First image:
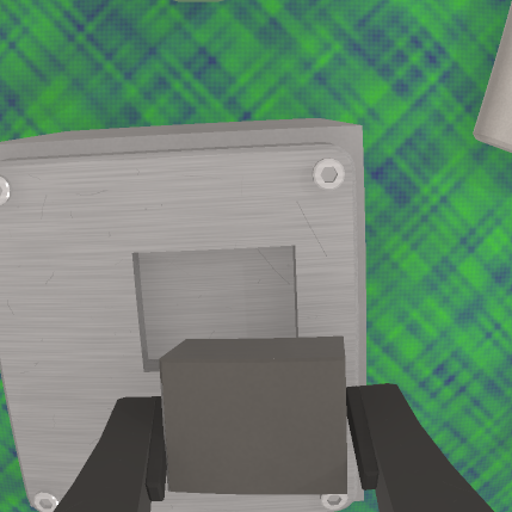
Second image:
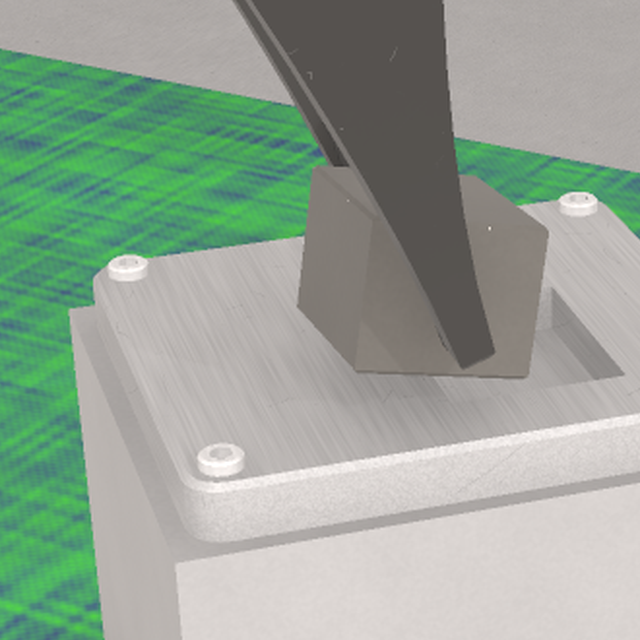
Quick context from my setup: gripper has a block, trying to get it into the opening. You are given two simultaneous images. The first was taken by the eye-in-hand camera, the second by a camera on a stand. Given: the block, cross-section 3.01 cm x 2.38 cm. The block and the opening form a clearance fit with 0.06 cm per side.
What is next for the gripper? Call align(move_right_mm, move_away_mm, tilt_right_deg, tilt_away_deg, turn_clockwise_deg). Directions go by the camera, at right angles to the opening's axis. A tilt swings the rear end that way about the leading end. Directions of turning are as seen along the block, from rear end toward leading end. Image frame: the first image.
align(-9.6, -15.6, 8, 11, 0)
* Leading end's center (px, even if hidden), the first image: (266, 397)
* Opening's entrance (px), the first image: (217, 311)
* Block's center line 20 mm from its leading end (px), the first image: (253, 428)
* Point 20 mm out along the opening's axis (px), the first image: (212, 350)
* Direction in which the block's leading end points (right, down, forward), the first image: [0.11, 0.10, 0.99]
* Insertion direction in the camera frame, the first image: [-0.03, -0.10, 0.99]
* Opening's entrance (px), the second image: (503, 342)
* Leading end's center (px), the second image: (409, 344)
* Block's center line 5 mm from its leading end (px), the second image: (413, 308)
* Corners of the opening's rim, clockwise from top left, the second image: (387, 310), (551, 286), (626, 375), (451, 403)
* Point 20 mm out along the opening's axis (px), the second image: (501, 210)
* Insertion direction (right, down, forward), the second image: [0.02, 0.88, 0.48]
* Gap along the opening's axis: 6.2 mm
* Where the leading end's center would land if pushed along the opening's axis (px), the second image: (410, 385)
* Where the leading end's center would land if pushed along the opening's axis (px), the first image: (265, 384)

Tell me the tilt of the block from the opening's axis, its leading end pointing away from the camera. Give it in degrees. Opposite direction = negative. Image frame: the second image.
-11

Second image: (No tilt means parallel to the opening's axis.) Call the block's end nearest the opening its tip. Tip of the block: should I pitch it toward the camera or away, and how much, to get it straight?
Away, 11°
